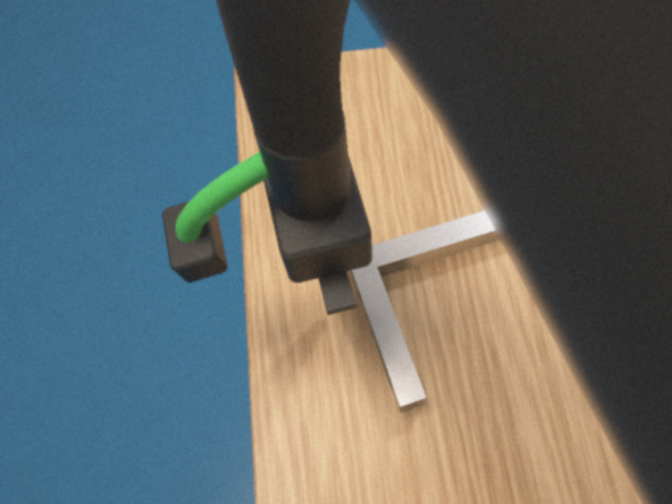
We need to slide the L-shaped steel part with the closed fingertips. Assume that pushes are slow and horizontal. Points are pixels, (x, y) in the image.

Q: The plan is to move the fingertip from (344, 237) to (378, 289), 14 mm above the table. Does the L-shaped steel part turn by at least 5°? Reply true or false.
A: true

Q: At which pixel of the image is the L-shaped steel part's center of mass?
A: (420, 279)

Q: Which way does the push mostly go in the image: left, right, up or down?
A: down
